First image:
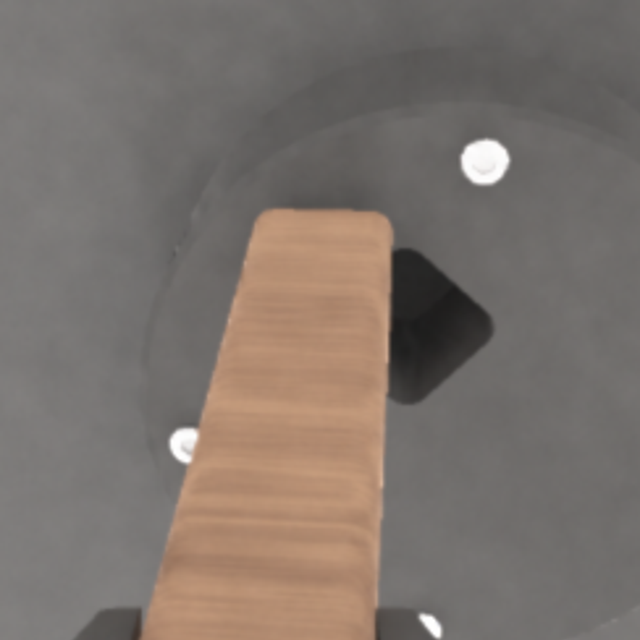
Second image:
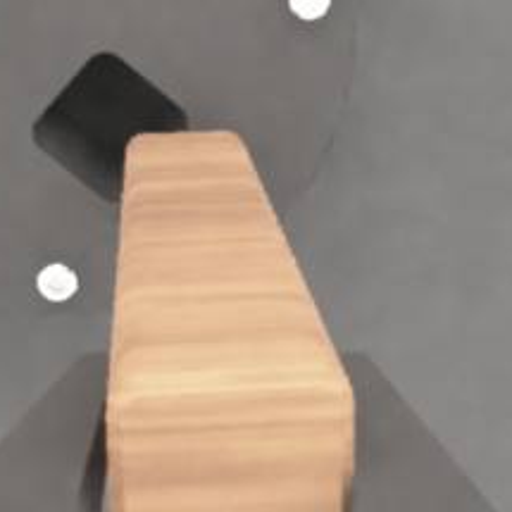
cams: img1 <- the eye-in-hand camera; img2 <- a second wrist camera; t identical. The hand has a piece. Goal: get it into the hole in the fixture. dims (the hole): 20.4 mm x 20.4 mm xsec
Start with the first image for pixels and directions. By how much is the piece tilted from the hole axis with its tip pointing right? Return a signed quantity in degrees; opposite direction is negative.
0
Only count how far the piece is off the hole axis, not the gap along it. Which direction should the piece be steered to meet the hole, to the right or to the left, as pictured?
It should be steered to the right.
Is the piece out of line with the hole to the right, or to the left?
left
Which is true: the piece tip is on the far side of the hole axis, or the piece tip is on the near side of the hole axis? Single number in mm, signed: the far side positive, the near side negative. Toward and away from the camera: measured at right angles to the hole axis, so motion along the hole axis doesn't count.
-9.6
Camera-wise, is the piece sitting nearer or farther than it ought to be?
nearer
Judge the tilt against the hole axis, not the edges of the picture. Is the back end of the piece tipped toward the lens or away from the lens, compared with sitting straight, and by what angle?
Away from the lens, 5°
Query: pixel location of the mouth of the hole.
[406, 328]
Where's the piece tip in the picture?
[323, 267]
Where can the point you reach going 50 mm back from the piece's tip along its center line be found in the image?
[292, 475]
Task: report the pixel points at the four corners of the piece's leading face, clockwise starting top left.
[263, 213], [383, 215], [381, 320], [266, 317]
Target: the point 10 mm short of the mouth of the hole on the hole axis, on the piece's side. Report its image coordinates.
[406, 358]
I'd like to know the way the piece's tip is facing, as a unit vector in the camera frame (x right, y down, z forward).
[0.10, -0.49, 0.87]
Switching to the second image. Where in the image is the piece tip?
[186, 188]
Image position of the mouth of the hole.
[110, 128]
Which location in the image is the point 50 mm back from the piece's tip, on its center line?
[201, 286]
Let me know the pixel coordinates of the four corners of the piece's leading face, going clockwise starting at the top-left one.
[133, 140], [236, 136], [237, 235], [136, 239]
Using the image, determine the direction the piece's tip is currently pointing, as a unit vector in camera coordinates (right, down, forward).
[-0.08, -0.15, 0.99]
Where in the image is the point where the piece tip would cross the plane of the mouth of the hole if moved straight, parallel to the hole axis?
[185, 184]
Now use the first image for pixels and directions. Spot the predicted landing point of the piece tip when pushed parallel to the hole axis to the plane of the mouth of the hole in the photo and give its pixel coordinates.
[324, 263]
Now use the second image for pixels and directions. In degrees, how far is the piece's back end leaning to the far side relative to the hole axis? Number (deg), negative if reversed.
-5
